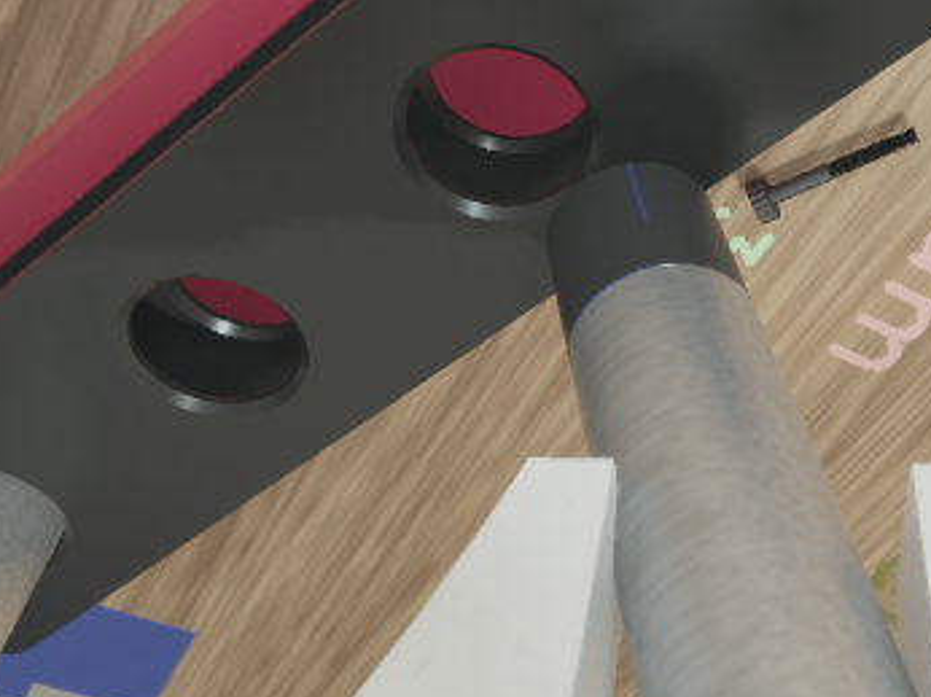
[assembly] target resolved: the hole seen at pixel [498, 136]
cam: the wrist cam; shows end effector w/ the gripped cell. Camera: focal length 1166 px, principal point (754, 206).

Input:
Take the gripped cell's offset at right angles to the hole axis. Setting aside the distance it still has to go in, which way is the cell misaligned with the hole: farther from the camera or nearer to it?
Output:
Farther

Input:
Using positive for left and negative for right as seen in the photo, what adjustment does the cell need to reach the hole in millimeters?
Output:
+14.9 mm

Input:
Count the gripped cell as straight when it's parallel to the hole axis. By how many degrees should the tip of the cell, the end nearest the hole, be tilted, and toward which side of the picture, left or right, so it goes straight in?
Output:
11° to the right
